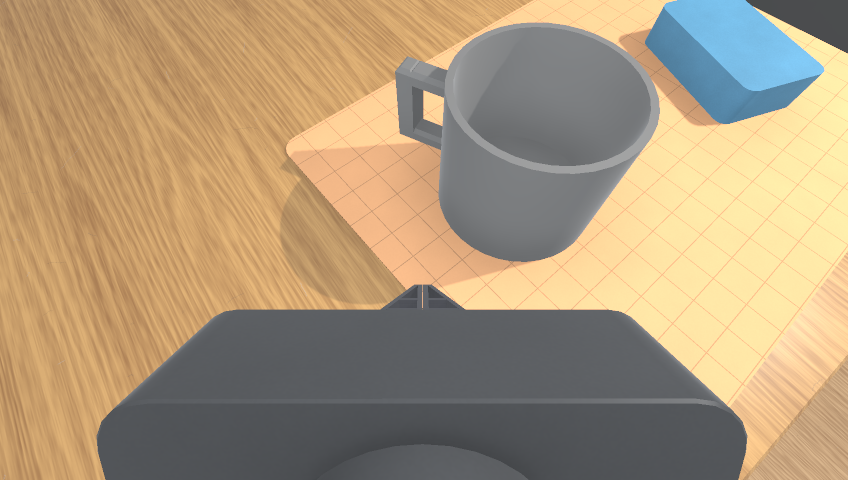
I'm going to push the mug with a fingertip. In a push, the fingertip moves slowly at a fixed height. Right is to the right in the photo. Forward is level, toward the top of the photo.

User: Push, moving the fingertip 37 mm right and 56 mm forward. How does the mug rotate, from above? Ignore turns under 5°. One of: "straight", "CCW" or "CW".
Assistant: straight

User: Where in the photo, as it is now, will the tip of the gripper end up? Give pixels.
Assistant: [496, 184]

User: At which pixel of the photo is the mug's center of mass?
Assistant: [515, 155]
